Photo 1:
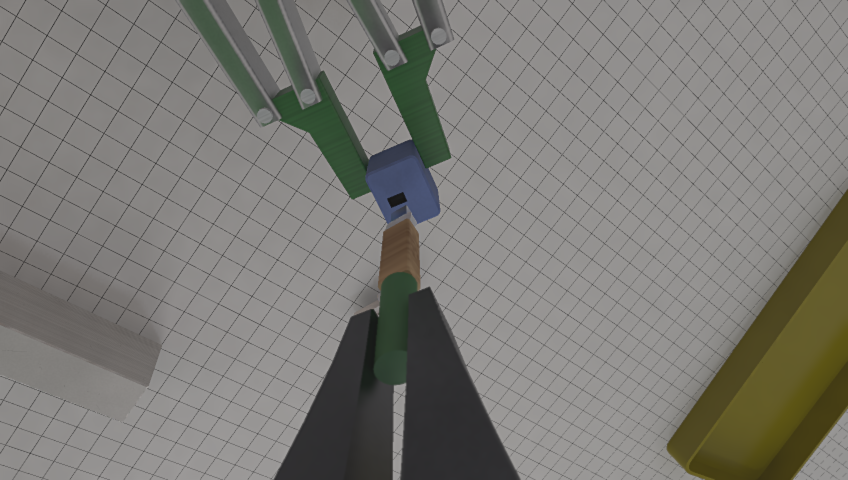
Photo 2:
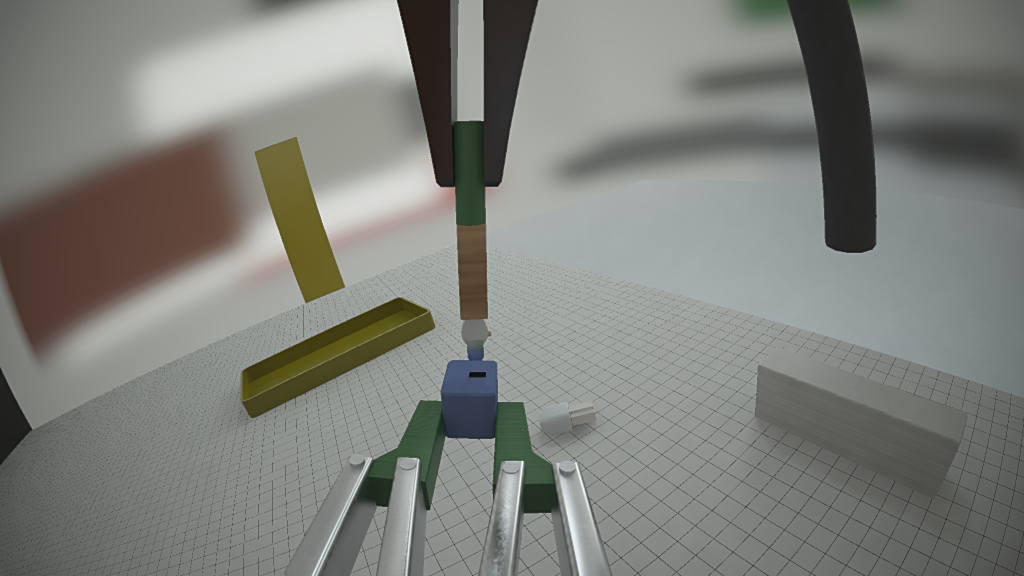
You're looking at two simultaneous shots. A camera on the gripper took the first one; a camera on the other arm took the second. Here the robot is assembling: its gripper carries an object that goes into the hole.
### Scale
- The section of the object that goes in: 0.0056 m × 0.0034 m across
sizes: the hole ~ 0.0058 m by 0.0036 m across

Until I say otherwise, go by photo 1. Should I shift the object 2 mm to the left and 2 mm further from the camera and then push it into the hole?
Not yet. That move goes the wrong way. Turn the object 7° clockwise, as seen from its tail end. Shift the object 2 mm to the left and 2 mm nearer to the camera. Then guide it straight in.

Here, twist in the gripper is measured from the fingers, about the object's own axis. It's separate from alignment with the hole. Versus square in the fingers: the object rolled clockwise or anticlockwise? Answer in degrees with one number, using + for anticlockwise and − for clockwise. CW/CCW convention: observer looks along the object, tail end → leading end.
7
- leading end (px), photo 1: [401, 211]
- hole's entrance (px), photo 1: [397, 199]
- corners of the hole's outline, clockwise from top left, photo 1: [386, 198], [403, 191], [407, 201], [391, 208]
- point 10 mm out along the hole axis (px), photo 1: [396, 212]
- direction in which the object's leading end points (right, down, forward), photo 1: [-0.02, -0.44, 0.90]
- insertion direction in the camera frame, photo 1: [-0.02, -0.44, 0.90]
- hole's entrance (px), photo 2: [477, 374]
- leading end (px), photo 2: [475, 358]
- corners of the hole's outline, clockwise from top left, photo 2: [469, 371], [486, 372], [485, 377], [468, 377]
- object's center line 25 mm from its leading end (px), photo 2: [473, 289]
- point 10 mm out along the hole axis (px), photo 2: [476, 349]
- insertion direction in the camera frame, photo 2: [0.00, 0.94, 0.35]
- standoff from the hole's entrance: 5 mm
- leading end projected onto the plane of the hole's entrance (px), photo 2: [476, 371]
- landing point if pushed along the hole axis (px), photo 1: [401, 205]
